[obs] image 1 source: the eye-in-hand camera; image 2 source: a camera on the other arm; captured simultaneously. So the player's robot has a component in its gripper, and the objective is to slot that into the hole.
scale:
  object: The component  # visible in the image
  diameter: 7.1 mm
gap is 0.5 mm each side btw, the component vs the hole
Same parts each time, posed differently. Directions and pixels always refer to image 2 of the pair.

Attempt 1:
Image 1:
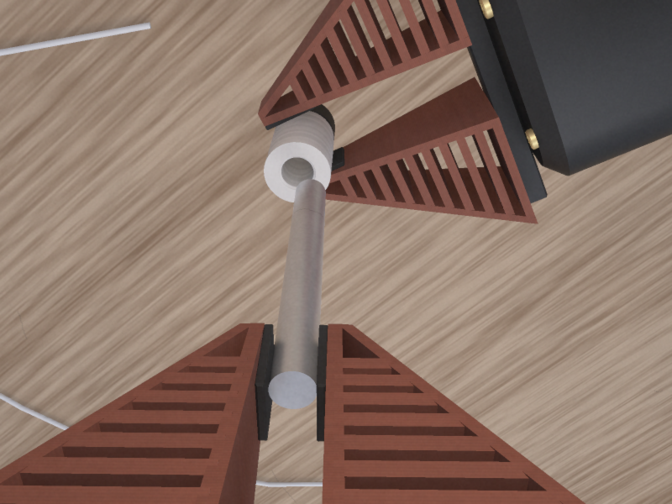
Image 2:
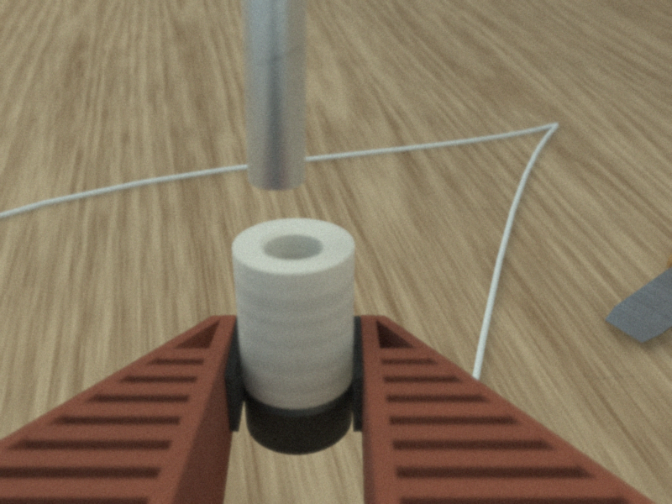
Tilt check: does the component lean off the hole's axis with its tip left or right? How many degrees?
2° left

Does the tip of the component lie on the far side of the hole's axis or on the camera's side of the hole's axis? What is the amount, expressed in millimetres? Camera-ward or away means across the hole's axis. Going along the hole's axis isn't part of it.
4 mm to the camera's side

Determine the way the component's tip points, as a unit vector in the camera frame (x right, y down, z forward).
[-0.03, 0.86, 0.51]

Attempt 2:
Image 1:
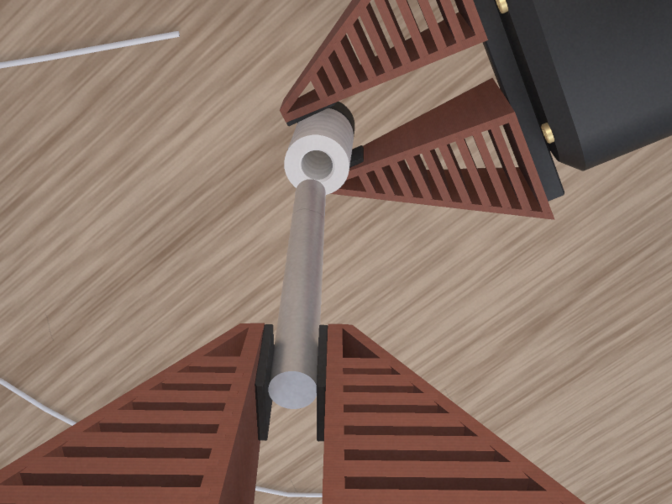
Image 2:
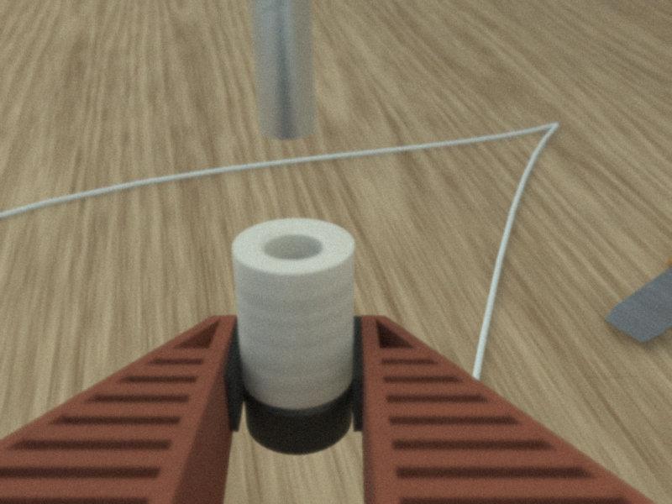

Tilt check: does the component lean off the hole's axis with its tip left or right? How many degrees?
2° right

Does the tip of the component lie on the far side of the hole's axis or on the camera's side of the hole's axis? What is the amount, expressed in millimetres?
0 mm

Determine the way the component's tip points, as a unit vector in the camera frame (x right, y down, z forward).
[0.02, 0.85, 0.52]
